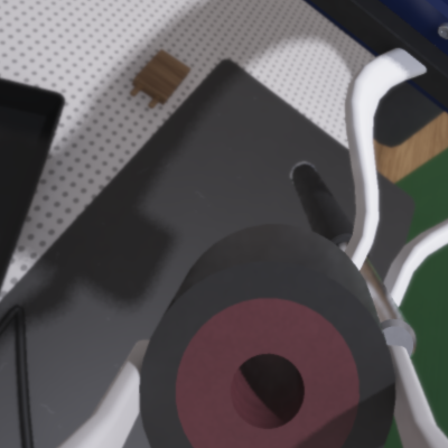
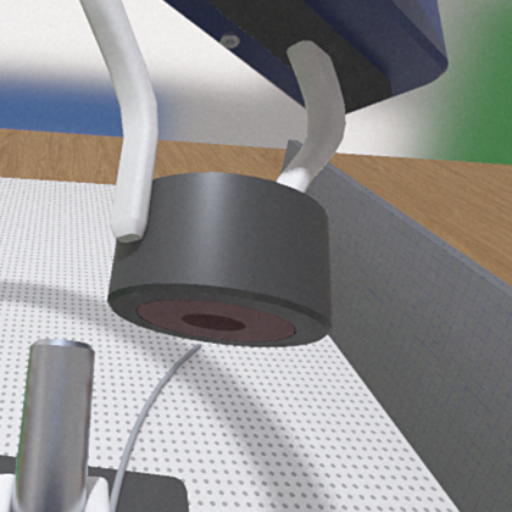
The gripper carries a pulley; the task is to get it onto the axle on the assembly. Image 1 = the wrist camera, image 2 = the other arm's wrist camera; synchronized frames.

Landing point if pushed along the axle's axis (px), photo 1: (272, 307)
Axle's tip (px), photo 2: (63, 342)

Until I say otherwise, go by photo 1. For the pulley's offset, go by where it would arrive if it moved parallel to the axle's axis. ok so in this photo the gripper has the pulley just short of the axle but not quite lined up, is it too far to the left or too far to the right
too far to the left
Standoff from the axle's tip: 5.7 mm
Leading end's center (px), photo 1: (274, 324)
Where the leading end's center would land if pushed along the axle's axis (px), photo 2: (213, 360)
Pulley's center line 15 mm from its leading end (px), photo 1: (268, 378)
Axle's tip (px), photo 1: (393, 346)

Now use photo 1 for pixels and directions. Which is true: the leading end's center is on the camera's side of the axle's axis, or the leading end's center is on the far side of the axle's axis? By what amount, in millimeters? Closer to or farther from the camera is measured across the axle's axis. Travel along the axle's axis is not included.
Camera's side, 15.2 mm
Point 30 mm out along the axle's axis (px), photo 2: (80, 155)

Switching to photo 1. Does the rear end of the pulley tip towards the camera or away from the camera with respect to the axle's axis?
Towards

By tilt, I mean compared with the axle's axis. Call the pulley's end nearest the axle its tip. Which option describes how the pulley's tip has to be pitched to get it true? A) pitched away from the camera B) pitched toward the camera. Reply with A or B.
B
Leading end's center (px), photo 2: (213, 322)

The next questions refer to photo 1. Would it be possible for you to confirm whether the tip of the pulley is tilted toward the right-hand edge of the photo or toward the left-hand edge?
It is tilted toward the right-hand edge.

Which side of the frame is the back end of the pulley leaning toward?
Left

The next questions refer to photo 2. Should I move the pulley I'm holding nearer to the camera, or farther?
I should move it nearer.

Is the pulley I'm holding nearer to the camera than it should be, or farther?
It's farther than it should be.
